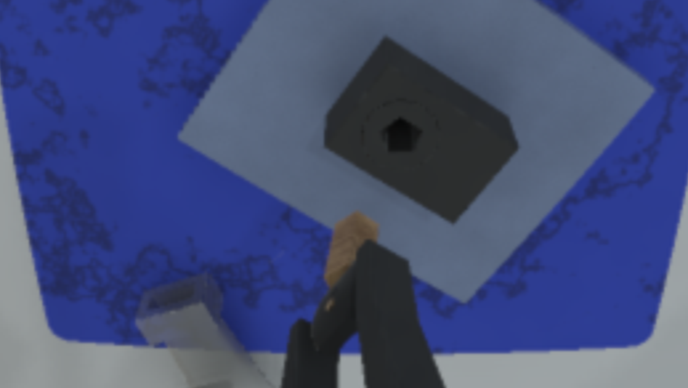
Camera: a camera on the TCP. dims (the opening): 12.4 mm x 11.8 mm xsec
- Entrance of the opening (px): (400, 137)
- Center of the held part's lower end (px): (357, 229)
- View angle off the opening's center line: 28 degrees
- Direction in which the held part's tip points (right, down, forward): [0.08, -0.35, 0.93]
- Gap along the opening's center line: 54.9 mm
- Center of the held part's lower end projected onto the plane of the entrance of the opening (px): (357, 129)
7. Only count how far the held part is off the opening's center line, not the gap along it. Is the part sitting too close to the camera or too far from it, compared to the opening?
Too close
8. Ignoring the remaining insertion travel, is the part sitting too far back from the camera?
No.
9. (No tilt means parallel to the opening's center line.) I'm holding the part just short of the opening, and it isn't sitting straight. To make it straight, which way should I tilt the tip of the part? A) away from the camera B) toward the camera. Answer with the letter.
B
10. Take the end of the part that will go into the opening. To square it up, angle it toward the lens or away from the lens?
Toward the lens
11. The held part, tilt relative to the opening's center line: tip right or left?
Right
